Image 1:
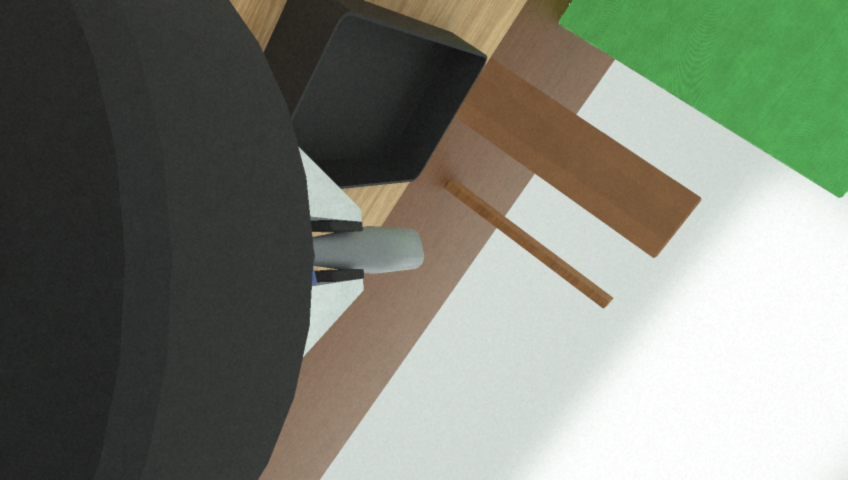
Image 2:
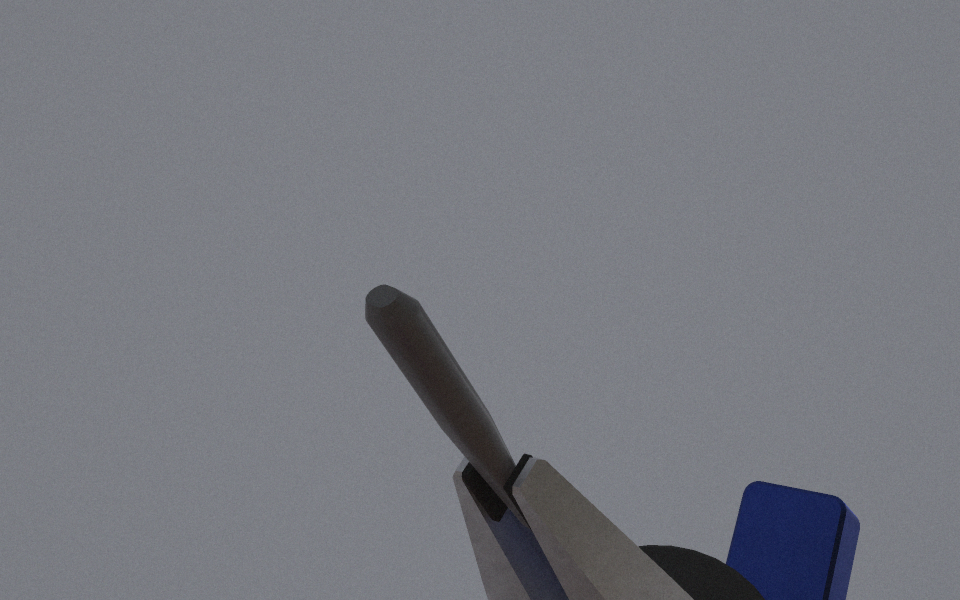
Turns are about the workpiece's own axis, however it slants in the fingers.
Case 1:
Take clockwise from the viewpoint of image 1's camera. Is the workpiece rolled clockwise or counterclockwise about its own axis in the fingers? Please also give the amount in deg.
12.3° counterclockwise

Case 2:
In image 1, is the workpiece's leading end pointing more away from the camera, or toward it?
away
